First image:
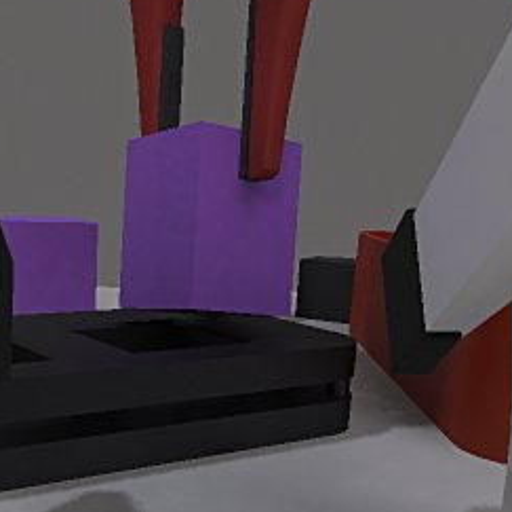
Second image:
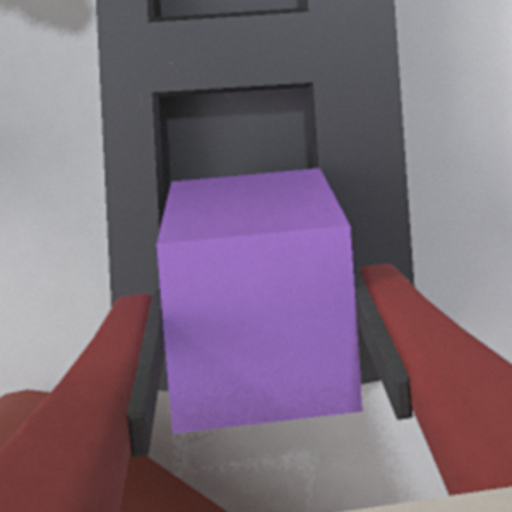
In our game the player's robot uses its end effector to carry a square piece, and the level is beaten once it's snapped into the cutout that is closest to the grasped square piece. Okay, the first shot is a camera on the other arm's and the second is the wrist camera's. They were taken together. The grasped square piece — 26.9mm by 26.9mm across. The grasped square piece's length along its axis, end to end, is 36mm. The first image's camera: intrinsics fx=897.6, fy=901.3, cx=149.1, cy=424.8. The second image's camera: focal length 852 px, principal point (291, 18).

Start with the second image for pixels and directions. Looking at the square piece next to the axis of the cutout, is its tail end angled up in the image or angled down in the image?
down

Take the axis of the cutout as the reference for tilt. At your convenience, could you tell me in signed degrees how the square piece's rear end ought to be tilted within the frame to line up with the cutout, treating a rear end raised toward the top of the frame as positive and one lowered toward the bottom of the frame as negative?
+5.7°

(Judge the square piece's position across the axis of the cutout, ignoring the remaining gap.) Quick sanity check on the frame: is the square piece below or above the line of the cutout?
Below

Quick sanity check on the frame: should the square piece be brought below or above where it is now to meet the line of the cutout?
Above

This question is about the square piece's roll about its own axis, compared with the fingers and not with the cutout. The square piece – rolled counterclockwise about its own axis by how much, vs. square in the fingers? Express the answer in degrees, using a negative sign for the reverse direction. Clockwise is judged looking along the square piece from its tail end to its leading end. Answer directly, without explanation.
-1.3

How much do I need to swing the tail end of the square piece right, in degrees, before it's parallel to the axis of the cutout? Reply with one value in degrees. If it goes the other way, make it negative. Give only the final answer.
-8.6

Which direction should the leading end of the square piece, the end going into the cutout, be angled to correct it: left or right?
right
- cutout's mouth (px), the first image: (155, 333)
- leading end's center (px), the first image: (203, 312)
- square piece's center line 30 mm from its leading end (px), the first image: (211, 172)
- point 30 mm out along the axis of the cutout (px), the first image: (162, 186)
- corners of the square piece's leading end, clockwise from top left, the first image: (118, 308), (191, 308), (290, 316), (213, 315)
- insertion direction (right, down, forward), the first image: [-0.04, 0.96, 0.28]
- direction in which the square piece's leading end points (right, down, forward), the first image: [-0.05, 0.99, 0.10]
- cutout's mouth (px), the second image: (236, 169)
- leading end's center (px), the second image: (251, 247)
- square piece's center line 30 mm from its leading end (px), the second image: (259, 311)
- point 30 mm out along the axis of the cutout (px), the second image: (211, 193)
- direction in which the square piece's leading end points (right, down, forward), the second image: [-0.08, -0.05, 1.00]
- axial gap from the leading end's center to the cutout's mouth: 3 mm
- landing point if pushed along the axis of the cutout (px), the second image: (254, 243)
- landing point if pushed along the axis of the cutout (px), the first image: (202, 328)

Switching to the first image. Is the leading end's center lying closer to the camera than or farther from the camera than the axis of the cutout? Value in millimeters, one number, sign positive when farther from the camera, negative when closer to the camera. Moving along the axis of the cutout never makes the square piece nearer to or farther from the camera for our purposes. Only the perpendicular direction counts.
10

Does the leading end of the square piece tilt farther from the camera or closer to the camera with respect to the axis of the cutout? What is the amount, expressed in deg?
closer, 10.3°
